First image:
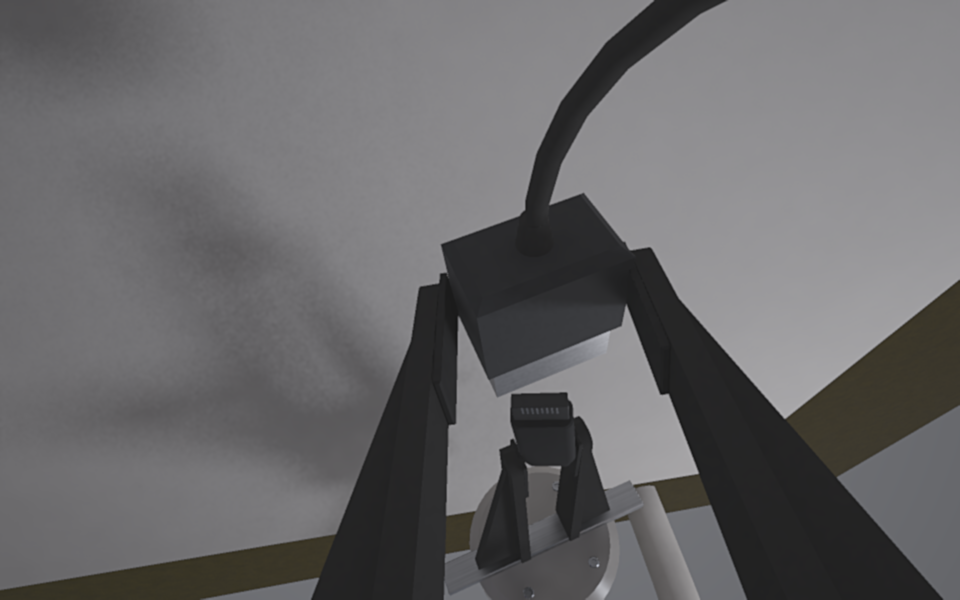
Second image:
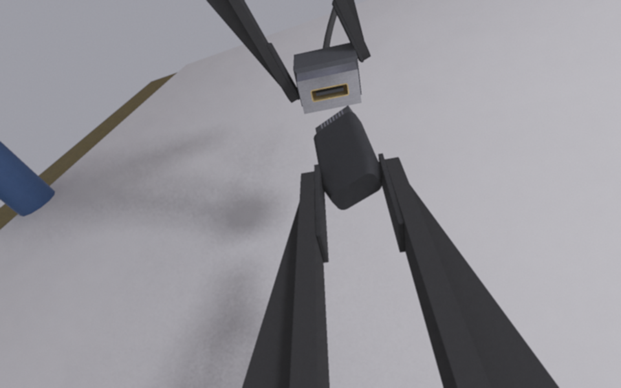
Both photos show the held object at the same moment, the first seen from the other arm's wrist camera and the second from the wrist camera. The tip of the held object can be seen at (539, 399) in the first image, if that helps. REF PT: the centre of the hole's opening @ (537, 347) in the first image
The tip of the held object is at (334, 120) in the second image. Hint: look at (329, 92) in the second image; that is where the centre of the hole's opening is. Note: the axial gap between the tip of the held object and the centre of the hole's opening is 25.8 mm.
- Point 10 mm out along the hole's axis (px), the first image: (538, 369)
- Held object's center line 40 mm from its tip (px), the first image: (548, 451)
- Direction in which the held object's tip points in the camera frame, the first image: [-0.16, -0.57, -0.80]
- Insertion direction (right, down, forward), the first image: [-0.10, -0.60, -0.80]
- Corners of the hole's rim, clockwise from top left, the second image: (311, 91), (346, 83), (348, 94), (313, 101)
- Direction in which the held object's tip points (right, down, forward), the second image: [-0.08, -0.62, 0.78]
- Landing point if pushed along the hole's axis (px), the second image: (329, 92)
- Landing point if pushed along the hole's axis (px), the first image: (537, 348)
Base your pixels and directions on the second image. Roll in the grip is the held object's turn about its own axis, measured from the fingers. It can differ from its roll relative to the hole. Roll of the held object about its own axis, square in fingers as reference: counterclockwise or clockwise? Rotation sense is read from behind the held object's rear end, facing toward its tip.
Counterclockwise
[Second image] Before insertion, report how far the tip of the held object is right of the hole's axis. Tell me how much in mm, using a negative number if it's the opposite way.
0.0
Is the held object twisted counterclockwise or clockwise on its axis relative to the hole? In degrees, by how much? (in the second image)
Counterclockwise, 25°
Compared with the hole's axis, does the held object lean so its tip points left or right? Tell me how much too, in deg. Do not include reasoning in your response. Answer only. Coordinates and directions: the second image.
Left, 4°
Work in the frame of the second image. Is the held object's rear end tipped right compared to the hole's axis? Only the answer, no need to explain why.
Yes
